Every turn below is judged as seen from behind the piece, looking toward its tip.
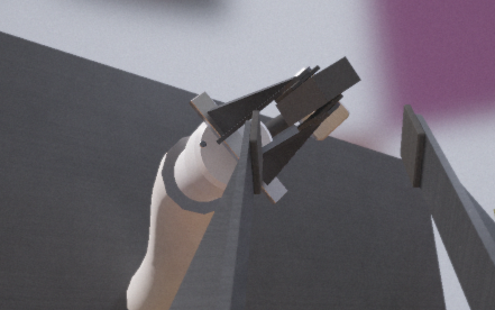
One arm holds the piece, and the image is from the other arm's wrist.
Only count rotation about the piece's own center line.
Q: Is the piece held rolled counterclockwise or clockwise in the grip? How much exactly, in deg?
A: 7° counterclockwise
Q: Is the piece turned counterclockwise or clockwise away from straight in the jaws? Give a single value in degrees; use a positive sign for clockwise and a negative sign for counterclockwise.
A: -7
